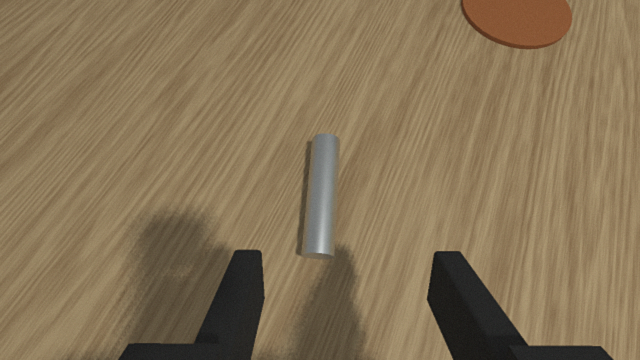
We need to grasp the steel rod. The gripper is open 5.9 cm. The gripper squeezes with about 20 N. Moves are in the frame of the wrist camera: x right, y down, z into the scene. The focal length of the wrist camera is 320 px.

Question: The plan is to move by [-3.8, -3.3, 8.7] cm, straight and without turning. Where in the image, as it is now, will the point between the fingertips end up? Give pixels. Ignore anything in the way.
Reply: [274, 181]

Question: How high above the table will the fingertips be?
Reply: 1.9 cm

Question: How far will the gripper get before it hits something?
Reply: About 9.0 cm

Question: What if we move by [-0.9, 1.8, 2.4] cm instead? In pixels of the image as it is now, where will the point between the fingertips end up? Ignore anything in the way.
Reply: [321, 301]

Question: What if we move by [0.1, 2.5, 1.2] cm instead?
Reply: [347, 331]
